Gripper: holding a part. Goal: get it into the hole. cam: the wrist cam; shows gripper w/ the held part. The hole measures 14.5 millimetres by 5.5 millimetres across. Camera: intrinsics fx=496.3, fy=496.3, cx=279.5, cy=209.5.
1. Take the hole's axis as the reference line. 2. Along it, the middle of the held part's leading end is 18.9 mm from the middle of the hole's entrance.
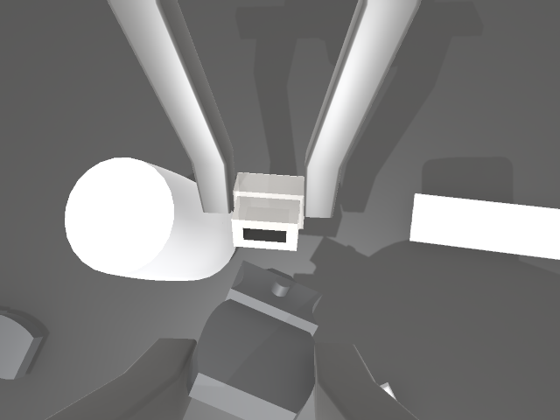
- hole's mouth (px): [264, 235]
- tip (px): [280, 274]
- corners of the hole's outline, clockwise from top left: [242, 228], [286, 231], [286, 242], [243, 239]
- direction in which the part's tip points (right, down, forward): [0.16, -0.40, 0.90]
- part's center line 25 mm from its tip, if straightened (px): [271, 346]
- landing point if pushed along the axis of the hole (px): [285, 231]
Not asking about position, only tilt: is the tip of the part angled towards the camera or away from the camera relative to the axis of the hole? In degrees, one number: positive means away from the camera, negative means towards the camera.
17
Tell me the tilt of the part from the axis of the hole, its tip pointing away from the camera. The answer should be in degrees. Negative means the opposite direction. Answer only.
17
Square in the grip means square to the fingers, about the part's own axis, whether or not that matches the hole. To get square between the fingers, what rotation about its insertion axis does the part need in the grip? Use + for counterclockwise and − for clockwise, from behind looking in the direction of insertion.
21°
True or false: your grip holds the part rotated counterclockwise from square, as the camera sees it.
False
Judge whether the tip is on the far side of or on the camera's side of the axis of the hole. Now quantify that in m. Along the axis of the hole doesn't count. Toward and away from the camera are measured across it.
0.0033 m to the camera's side
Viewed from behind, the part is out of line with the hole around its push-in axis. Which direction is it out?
Clockwise
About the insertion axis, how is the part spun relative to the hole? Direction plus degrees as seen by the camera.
CW 19°
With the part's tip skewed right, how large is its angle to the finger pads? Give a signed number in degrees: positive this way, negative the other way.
7
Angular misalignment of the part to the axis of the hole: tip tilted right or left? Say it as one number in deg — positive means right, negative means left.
6
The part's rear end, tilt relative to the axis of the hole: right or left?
left
